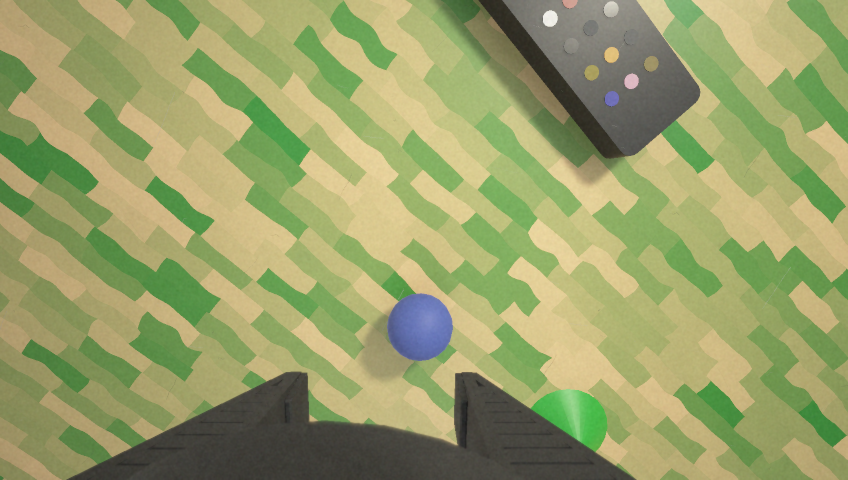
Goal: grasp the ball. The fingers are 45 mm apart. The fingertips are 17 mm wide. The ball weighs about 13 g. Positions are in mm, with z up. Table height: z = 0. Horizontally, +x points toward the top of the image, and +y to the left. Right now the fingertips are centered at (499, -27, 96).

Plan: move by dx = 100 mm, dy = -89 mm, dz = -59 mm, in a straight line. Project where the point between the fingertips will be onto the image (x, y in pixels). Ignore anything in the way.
(593, 104)

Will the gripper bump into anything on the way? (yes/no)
no
